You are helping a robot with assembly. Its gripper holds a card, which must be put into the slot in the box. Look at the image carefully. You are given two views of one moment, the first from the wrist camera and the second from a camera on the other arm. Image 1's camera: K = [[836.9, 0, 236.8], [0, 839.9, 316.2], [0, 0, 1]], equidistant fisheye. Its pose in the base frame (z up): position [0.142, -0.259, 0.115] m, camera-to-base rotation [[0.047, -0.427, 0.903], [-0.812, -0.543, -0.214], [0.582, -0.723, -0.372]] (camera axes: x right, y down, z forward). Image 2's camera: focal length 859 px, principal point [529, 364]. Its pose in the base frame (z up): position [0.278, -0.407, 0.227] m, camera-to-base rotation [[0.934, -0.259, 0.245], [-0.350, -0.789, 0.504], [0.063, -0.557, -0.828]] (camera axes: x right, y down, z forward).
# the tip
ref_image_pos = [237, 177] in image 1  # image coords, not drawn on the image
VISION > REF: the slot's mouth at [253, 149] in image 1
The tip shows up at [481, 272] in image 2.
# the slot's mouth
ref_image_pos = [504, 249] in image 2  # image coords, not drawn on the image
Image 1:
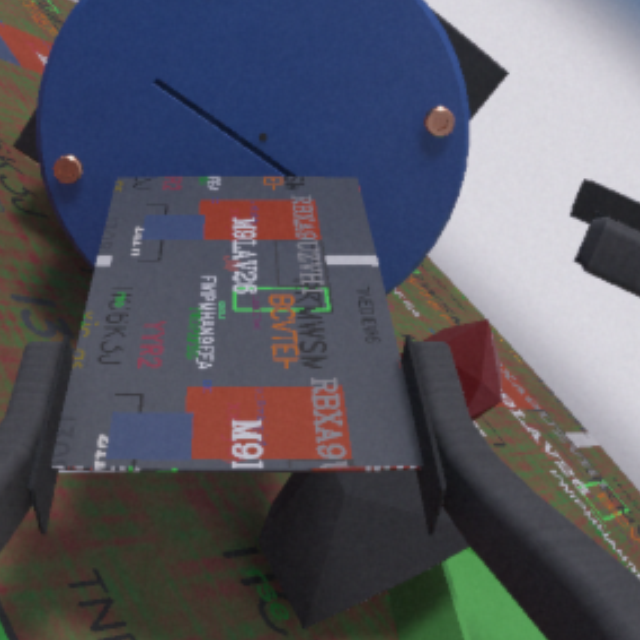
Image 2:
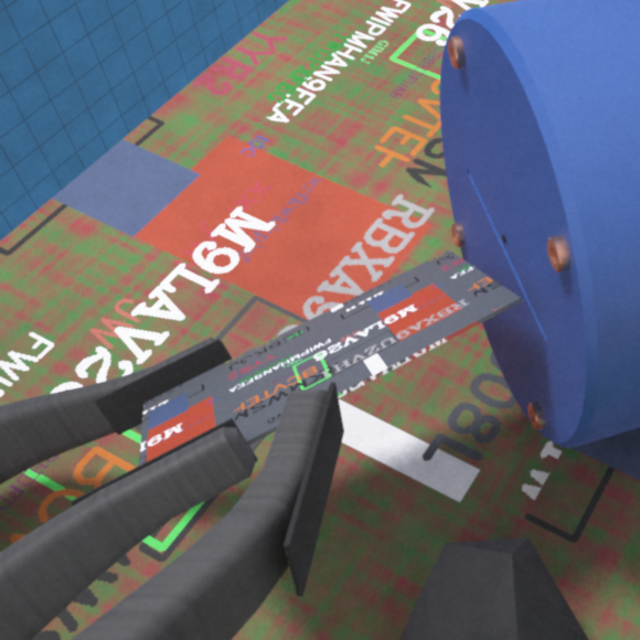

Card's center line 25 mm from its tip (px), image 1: [237, 238]
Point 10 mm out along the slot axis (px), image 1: [252, 160]
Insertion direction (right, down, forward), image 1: [0.05, -0.43, 0.90]
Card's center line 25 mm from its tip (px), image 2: [388, 320]
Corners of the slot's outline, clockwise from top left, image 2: [468, 171], [544, 334], [544, 338], [468, 175]
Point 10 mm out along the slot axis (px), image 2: [463, 259]
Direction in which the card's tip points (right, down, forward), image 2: [0.86, -0.47, 0.20]
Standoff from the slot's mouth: 5.5 mm
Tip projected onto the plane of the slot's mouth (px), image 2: [503, 267]
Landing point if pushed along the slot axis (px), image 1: [238, 171]
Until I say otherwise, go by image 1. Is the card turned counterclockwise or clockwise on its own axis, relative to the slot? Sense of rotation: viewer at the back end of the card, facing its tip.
Counterclockwise
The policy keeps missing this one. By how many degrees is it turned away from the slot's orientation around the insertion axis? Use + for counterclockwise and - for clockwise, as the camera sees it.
35°
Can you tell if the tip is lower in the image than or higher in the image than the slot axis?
Lower
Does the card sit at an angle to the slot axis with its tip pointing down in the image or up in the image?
Up
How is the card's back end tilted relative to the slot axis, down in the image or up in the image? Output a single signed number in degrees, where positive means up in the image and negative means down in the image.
-13
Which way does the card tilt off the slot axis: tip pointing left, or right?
Left
